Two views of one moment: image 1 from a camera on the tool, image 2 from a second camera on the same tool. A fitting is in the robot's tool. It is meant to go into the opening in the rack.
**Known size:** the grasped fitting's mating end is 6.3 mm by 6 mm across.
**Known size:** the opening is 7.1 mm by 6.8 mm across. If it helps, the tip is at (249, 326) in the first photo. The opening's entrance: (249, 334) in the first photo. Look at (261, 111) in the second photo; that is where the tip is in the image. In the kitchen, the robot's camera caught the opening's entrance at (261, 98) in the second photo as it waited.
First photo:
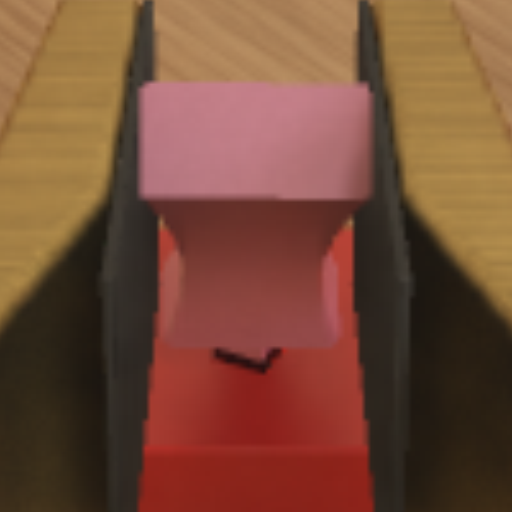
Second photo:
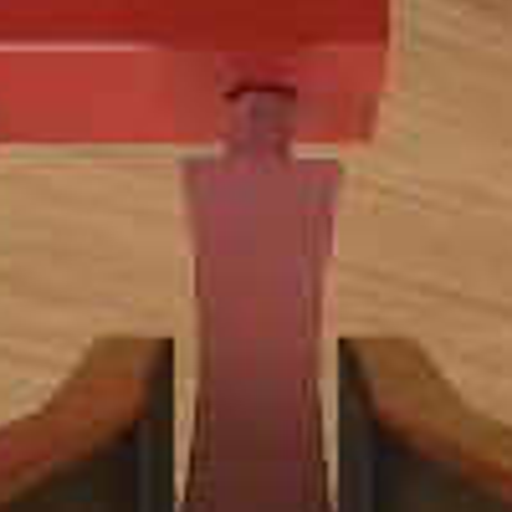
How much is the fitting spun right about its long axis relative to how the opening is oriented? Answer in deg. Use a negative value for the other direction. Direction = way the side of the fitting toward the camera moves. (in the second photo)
0
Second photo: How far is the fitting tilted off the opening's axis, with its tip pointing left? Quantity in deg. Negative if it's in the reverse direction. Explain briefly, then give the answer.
Tip at (261, 111)
30 mm back along its center line: (258, 370)
If it were straight, that would be at (262, 425)
The difference has a component of 3.2 px left
At about 11.43 px/mm, that's 3.2 / 11.43 = 0.3 mm
Its back end leans asin(0.3 / 30) = 1° that way, so its tip points right
So: -1
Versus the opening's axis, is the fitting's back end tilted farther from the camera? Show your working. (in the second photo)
If it were straight, the fitting would be seen about 68° from end-on
It's seen about 46° from end-on
Its back end leans 68 - 46 = 22° closer to the camera, so its tip points farther from the camera
So: No
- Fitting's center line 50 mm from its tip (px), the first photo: (255, 159)
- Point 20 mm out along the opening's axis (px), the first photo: (249, 193)
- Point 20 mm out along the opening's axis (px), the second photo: (262, 304)
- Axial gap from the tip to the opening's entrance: 1.3 mm
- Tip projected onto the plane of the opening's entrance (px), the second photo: (261, 98)
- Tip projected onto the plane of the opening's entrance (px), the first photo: (249, 334)
